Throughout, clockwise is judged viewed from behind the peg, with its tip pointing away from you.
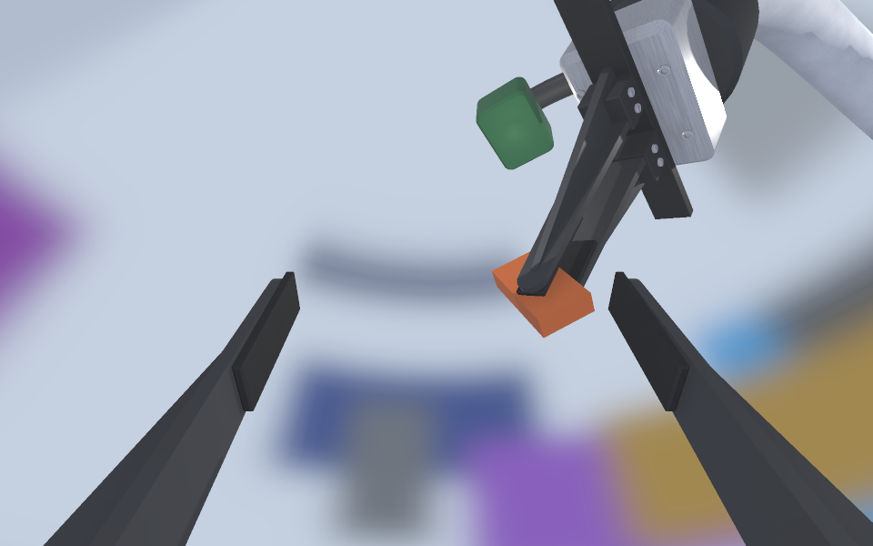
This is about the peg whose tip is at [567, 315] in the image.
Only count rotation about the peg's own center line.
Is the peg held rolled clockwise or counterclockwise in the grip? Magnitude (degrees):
counterclockwise, 16°
